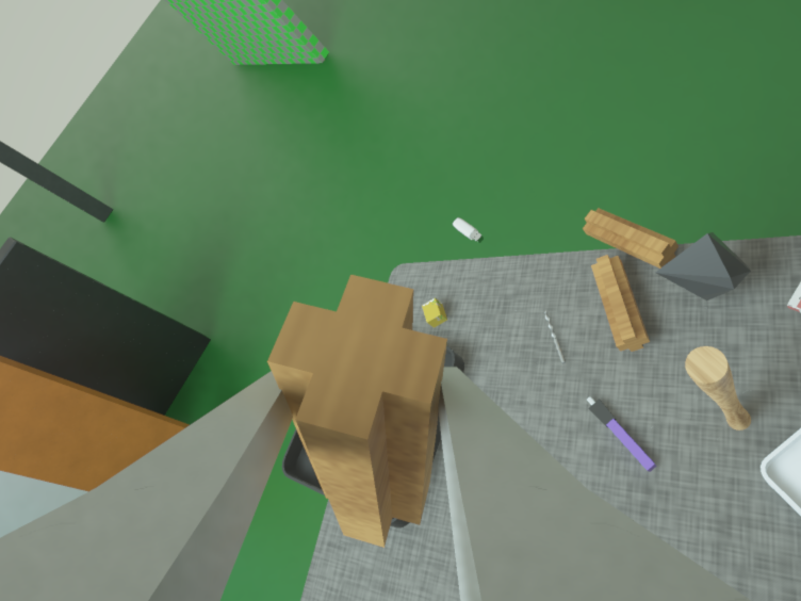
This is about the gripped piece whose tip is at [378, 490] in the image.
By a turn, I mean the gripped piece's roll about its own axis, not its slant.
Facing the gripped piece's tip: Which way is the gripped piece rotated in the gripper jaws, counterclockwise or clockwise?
counterclockwise

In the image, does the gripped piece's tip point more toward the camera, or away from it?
away
